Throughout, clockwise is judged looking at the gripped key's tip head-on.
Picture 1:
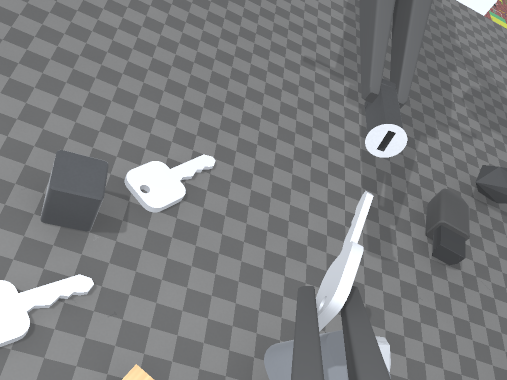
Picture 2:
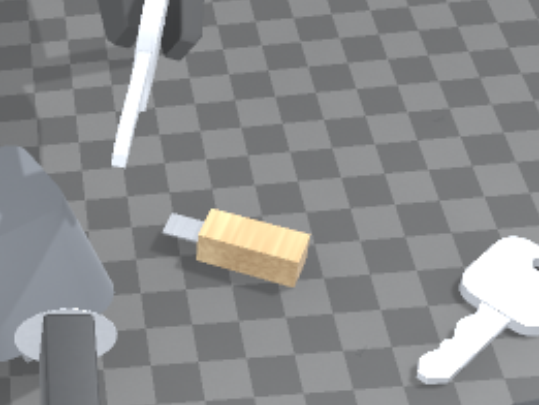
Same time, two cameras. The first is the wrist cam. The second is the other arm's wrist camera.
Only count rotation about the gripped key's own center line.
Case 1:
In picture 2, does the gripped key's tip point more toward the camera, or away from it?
Toward
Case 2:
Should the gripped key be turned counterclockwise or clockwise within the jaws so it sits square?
Clockwise
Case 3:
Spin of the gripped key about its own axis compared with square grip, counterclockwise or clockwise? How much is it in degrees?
19 degrees counterclockwise
